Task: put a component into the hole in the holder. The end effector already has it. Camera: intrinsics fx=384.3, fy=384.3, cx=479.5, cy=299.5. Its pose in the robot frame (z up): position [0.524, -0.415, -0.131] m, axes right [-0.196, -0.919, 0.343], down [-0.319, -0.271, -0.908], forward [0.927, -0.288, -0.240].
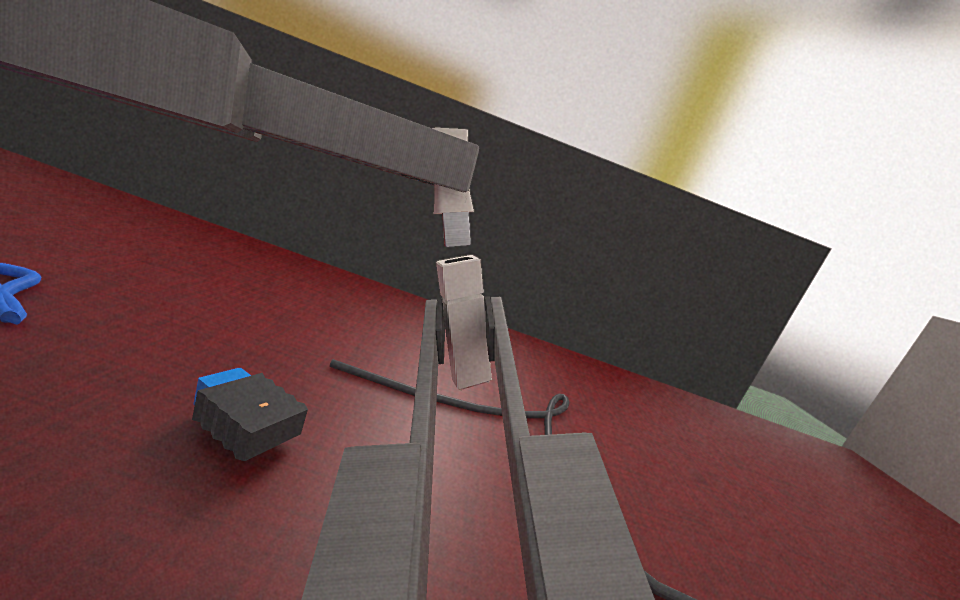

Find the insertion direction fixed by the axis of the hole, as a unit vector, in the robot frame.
[0.00, -0.44, -0.90]
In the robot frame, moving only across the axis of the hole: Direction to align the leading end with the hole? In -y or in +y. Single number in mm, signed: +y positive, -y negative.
0
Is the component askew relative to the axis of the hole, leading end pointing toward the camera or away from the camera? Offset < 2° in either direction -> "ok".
toward
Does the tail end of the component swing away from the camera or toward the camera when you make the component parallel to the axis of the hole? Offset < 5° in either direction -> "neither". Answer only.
toward
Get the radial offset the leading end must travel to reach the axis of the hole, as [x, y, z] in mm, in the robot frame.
[-0.3, 0.1, 0.0]
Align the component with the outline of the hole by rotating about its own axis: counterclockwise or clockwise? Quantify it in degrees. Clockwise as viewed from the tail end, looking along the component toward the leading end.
clockwise, 7°
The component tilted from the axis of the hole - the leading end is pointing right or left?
left
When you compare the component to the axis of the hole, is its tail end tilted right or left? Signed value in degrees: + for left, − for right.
-2
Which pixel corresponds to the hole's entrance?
[457, 259]
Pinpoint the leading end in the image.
[456, 245]
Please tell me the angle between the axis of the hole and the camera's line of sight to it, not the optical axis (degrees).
76°
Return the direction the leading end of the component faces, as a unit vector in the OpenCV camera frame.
[0.07, 0.98, 0.18]
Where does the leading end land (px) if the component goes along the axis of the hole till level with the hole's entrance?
[458, 259]
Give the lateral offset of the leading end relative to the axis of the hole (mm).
0 mm
